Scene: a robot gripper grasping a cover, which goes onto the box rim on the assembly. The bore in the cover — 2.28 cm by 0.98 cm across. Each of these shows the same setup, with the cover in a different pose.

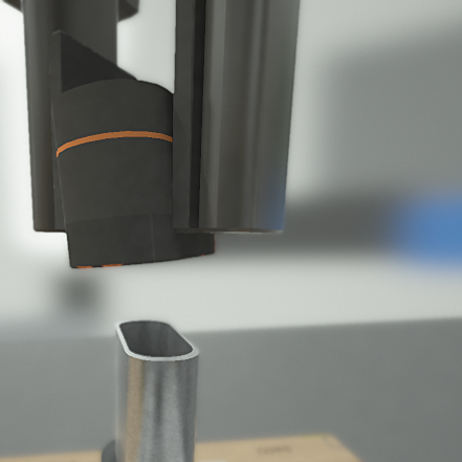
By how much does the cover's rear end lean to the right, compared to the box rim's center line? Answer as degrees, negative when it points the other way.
-5
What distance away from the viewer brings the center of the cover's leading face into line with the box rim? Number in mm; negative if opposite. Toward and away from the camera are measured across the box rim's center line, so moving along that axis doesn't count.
-2

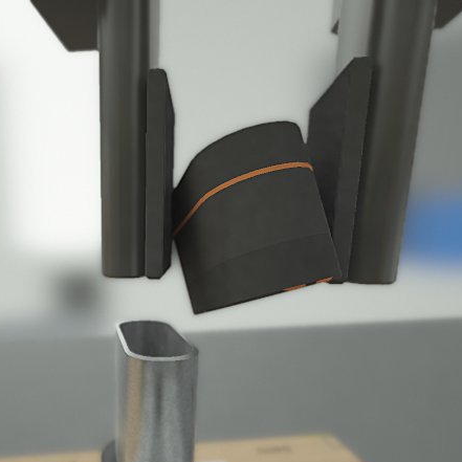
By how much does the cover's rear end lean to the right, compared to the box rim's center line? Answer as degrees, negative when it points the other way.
-17
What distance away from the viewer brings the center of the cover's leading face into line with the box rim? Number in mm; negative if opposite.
-4

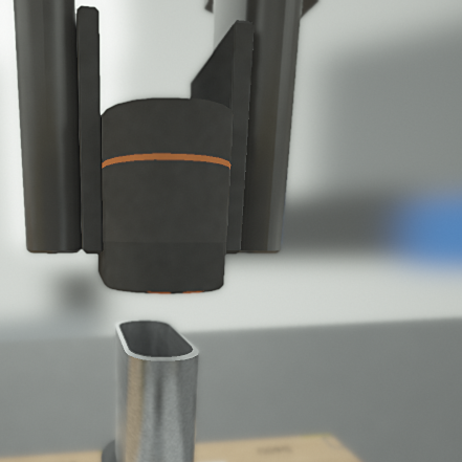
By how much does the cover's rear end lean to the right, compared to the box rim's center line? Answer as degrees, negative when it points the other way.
0
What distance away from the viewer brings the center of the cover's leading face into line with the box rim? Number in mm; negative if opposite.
0

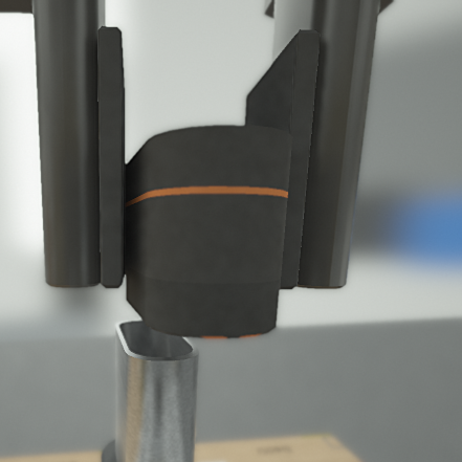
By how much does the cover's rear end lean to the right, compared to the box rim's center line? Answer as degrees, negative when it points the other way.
0
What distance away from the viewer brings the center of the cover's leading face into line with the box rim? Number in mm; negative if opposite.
4

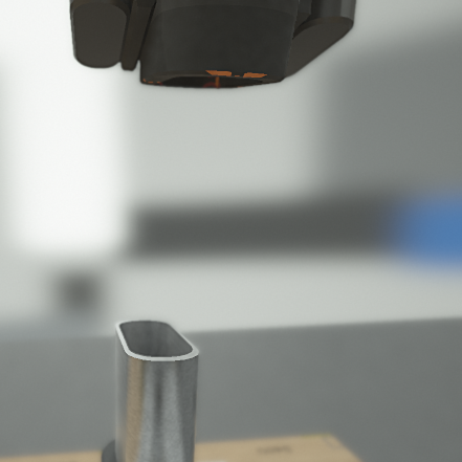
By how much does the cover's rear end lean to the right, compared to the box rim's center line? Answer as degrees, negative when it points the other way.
3
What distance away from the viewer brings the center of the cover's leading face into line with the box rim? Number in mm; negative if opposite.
-2

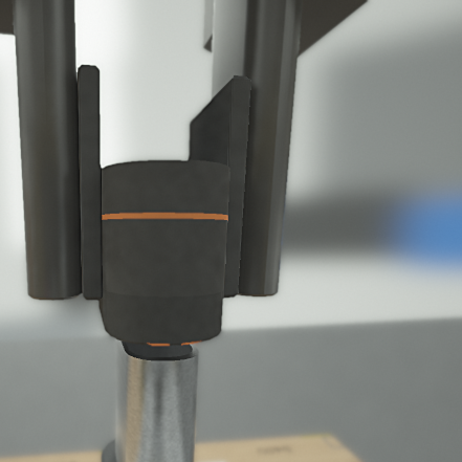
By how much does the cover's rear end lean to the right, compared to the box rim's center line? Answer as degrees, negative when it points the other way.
0
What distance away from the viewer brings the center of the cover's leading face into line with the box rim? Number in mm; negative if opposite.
0

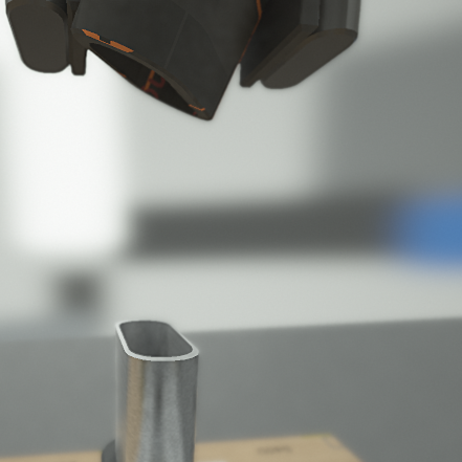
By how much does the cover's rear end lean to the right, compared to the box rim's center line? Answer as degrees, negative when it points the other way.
24
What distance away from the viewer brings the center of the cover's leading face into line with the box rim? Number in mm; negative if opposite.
-2

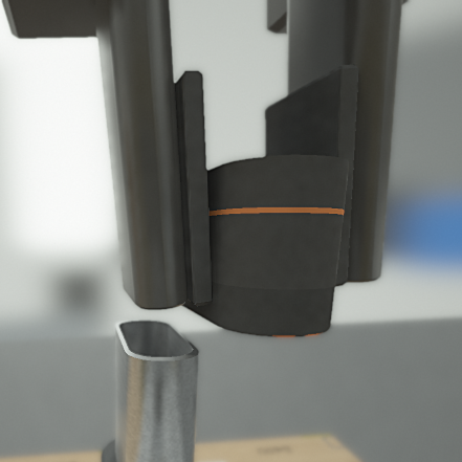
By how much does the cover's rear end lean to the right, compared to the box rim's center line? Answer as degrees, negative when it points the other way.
0
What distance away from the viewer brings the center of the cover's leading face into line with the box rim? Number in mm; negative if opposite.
-3
